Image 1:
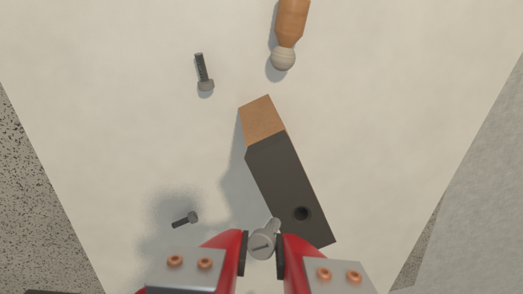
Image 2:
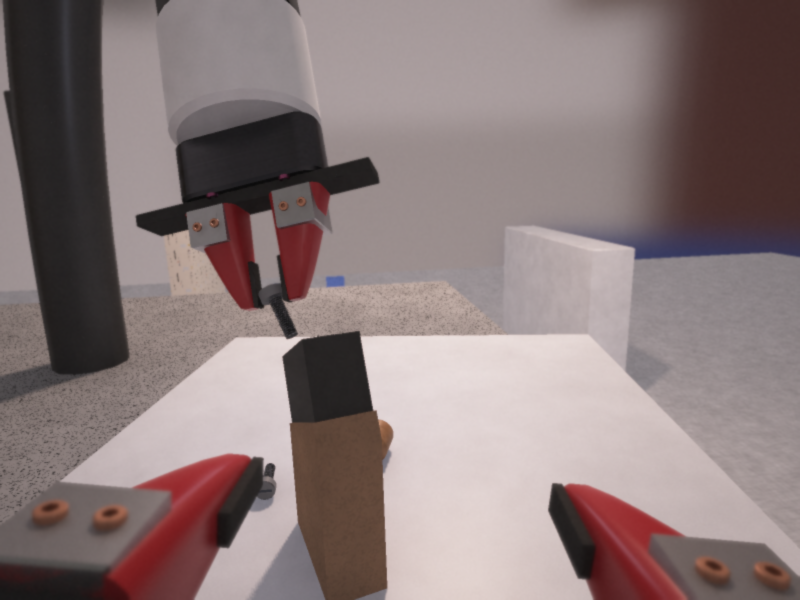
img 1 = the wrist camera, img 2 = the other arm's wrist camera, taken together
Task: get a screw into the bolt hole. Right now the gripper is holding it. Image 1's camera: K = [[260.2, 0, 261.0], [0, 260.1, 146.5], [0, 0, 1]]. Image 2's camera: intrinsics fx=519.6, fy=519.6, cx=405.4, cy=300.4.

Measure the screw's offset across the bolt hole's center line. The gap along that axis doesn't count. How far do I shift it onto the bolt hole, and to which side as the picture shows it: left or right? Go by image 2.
13.2 mm to the right
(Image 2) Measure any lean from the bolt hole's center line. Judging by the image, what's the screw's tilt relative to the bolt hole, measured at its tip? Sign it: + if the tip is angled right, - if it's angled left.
15.7°
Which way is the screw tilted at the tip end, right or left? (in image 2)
Right
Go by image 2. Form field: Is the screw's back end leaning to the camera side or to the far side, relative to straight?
The back end leans 7.1° to the far side.
